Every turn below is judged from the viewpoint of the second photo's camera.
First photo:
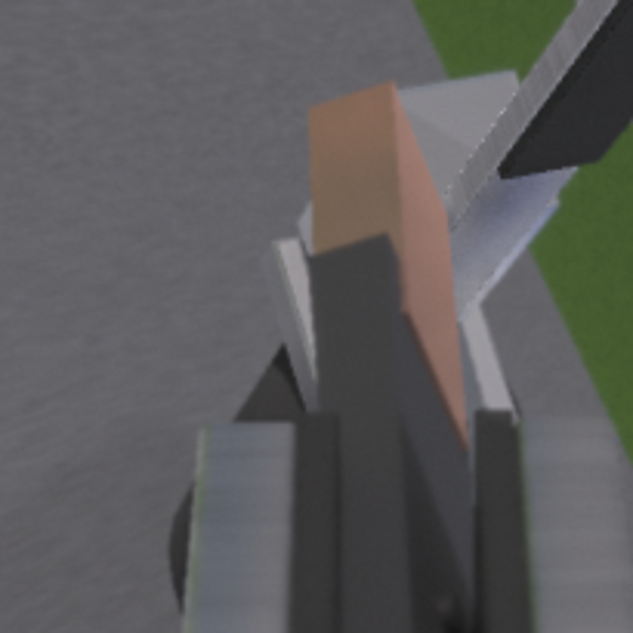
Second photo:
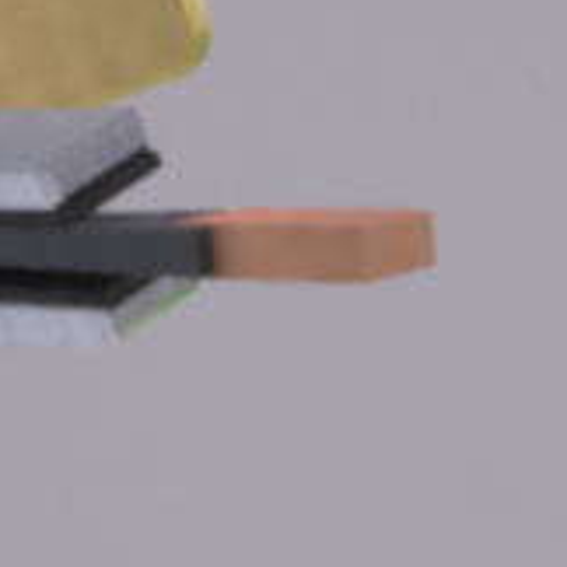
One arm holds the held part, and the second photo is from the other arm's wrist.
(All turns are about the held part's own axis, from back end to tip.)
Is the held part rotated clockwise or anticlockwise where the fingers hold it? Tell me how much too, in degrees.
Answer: clockwise, 18°
